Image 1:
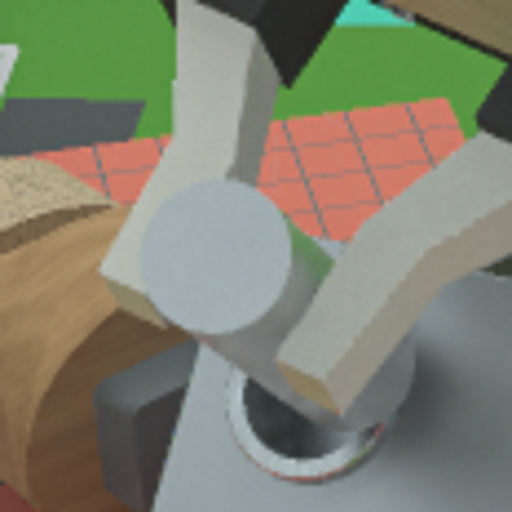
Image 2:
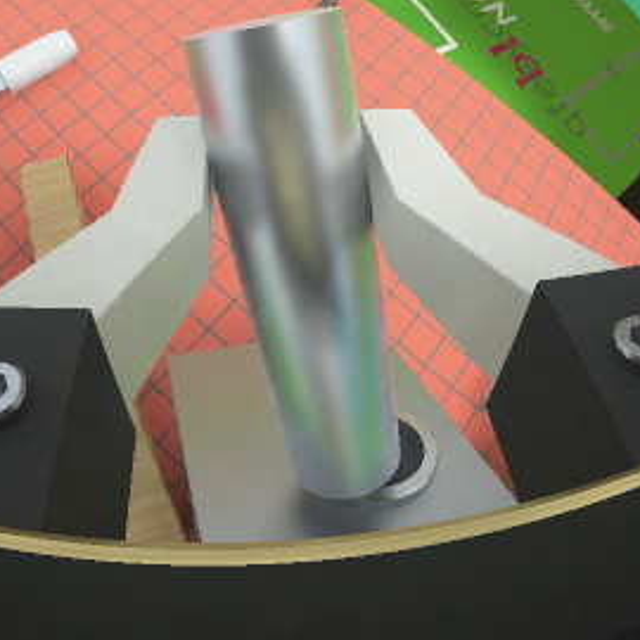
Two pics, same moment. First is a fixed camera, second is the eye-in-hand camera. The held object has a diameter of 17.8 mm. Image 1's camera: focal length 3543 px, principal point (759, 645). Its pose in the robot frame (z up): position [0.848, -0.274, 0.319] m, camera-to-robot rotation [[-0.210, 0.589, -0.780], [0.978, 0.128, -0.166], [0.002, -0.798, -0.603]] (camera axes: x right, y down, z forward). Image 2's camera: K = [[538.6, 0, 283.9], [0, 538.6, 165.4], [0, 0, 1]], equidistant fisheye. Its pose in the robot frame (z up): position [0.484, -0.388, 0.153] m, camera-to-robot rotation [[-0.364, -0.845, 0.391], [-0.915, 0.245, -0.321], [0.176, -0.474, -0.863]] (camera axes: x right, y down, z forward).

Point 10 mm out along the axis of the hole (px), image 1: (279, 372)
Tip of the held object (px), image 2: (345, 456)
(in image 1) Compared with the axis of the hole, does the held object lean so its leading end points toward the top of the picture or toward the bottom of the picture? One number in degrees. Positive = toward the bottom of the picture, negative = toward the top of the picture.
-4
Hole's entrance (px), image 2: (372, 448)
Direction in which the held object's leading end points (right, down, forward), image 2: [0.19, 0.93, 0.31]
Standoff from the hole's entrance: 4.5 mm
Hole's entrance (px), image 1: (308, 391)
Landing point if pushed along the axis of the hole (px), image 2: (344, 473)
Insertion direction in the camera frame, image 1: [0.26, 0.17, 0.95]
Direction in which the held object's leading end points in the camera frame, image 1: [0.11, 0.10, 0.99]
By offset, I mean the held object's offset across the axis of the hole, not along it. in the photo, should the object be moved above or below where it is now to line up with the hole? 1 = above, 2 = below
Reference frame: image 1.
2
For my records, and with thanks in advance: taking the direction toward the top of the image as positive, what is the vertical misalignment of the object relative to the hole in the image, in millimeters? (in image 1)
+1.9 mm
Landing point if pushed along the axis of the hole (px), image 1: (361, 373)
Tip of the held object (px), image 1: (348, 365)
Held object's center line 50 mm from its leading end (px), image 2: (289, 172)
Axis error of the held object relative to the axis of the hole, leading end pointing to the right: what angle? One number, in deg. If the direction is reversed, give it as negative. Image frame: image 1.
-9
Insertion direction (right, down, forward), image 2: [0.02, 0.95, 0.30]
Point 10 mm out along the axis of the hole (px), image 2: (376, 408)
